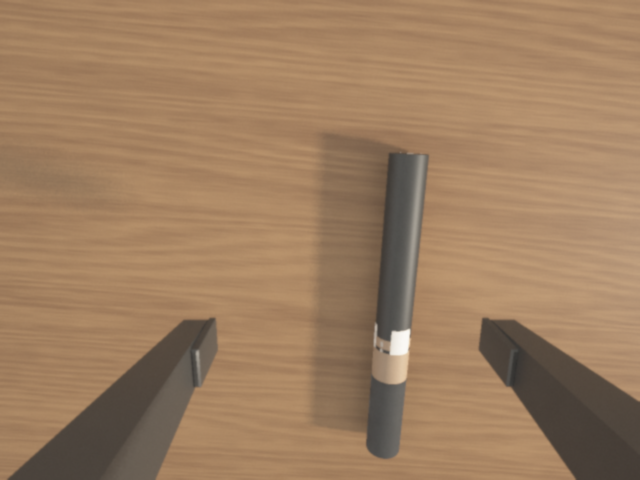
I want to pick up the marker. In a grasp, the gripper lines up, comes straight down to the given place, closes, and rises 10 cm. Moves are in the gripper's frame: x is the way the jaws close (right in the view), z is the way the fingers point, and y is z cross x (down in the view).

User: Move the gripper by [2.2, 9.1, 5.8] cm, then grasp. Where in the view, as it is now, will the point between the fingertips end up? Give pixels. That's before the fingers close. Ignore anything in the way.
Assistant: [380, 444]

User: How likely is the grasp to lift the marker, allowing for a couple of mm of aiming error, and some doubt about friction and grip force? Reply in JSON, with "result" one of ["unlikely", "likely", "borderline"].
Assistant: {"result": "likely"}
